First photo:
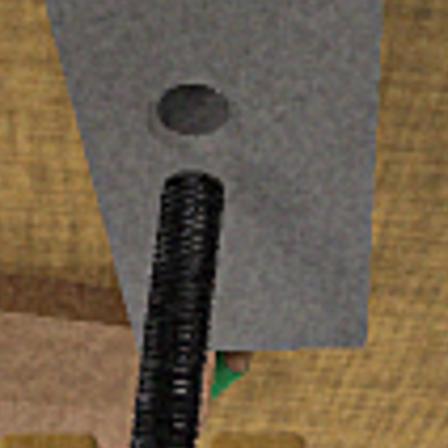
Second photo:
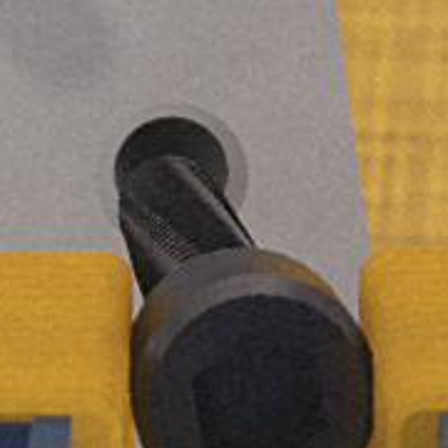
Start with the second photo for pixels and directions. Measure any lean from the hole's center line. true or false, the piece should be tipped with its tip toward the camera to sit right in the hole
true

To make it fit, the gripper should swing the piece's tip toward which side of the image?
Right

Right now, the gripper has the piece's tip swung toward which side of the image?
Left

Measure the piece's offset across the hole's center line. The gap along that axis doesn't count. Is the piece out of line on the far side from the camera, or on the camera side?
On the camera side, 0.9 mm.

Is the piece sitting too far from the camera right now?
No

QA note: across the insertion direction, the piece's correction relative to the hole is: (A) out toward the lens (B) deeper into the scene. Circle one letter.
B
